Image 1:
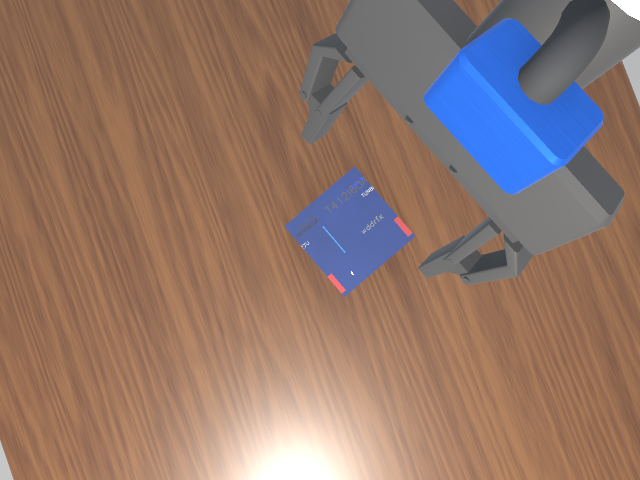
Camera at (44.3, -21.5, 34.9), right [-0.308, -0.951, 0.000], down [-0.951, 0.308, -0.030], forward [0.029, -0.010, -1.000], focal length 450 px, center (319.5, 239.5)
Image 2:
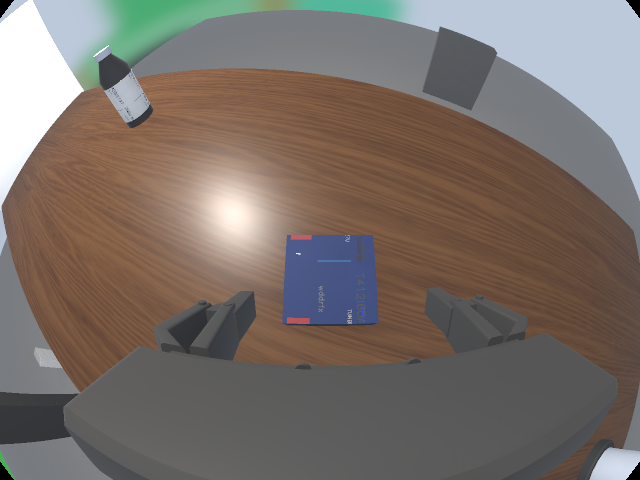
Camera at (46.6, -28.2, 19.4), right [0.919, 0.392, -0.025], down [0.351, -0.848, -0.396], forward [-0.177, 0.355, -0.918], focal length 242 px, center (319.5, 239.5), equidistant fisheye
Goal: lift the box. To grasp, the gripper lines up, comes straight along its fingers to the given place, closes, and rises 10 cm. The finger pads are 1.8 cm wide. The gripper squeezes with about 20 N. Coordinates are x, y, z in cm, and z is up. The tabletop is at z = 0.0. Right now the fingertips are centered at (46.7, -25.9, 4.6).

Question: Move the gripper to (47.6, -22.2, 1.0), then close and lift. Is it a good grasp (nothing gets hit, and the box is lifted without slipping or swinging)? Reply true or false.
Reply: false

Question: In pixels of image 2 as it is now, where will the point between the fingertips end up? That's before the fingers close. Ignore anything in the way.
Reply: (367, 272)

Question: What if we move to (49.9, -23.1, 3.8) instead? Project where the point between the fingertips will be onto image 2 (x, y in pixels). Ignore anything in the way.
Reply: (399, 285)

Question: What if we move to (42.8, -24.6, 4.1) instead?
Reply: (294, 265)

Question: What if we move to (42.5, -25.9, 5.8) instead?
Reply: (277, 274)

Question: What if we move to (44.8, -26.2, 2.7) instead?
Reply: (312, 302)

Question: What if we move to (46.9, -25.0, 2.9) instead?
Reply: (347, 296)

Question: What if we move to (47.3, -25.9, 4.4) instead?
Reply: (351, 309)

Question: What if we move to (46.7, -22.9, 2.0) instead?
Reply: (354, 272)
